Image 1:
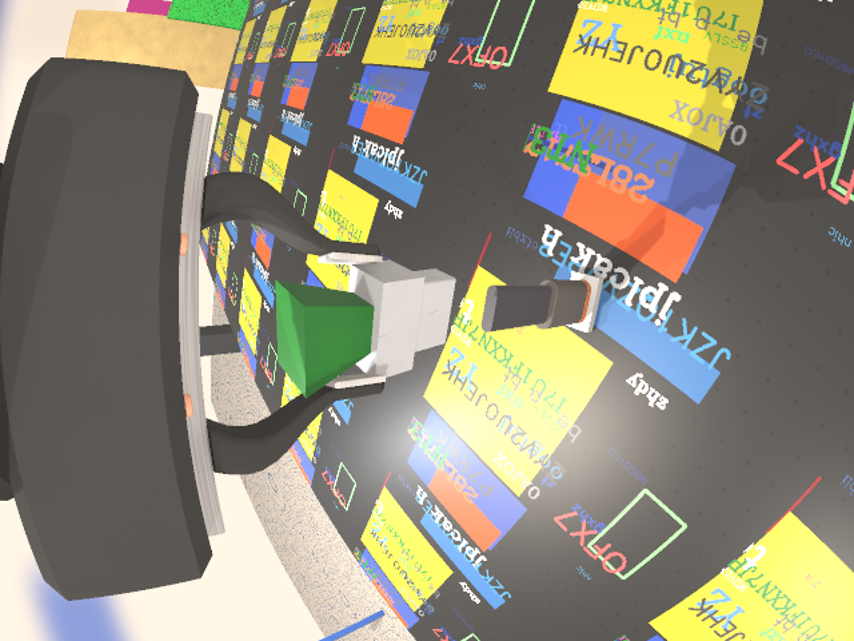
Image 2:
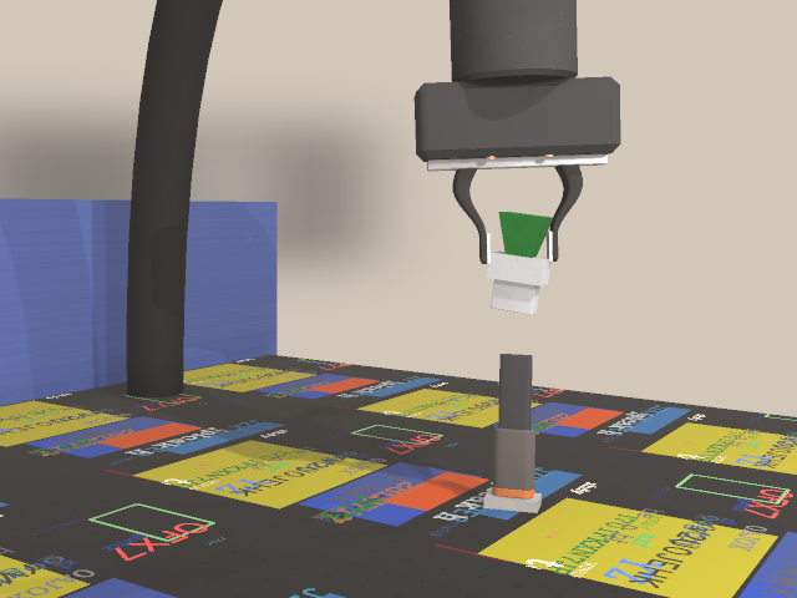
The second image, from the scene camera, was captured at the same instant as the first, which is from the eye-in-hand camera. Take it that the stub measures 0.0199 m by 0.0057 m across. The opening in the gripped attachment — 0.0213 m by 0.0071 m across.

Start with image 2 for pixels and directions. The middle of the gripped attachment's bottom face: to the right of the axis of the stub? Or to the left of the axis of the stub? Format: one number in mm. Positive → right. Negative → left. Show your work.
Leading end at (513, 310), stub at (516, 355)
Gap along the axis ≈ 27.3 mm
Pushed straight on, it lands at (512, 355)
Its miss has a component of 3.8 px left
Scale that way ≈ 1.66 px/mm
Offset = 3.8 / 1.66 = 2.3 mm
So: -2.3
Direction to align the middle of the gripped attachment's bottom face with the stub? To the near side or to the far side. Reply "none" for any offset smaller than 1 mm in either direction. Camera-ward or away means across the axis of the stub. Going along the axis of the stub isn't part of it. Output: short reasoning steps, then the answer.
Image 2: leading end at (513, 310), stub at (516, 355)
Image 1: leading end at (440, 306), stub at (489, 309)
Let g be the gap along the axis, d the offset away from image 2's camera, and s the offset to the right in image 2
s ≈ -2.3 mm
In image 2 it looks 26.7 mm out along the axis: 0.99 g + 0.15 d = 26.7
In image 1 it looks 17.9 mm out along the axis: 0.62 g - 0.77 d + 0.13 s = 17.9
Solving: g = 27.2 mm, d = -1.7 mm
So: Far side
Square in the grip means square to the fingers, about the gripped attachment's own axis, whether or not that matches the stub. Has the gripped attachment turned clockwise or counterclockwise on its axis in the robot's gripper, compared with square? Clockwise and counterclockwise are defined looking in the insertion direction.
Clockwise
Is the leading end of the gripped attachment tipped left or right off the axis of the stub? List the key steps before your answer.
Leading end at (513, 310)
50 mm back along its center line: (524, 228)
If it were straight, that would be at (515, 227)
The difference has a component of 9.2 px right
At about 1.68 px/mm, that's 9.2 / 1.68 = 5.5 mm
Its rear end leans asin(5.5 / 50) = 6° that way, so its leading end points left
So: Left
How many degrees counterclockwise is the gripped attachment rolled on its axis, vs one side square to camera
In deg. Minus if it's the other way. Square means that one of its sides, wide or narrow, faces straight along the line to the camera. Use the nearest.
-15
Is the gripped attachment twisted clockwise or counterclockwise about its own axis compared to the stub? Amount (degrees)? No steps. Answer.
Clockwise, 7 degrees
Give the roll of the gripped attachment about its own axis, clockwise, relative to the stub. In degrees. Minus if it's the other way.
+7
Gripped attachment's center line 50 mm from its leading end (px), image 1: (315, 332)
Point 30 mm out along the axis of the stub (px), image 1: (437, 313)
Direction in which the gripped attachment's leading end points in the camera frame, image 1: [0.75, -0.18, 0.63]
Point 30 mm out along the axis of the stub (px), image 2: (517, 305)
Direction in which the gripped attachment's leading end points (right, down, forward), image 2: [-0.12, 0.98, 0.13]
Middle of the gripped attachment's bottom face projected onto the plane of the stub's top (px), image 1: (486, 303)
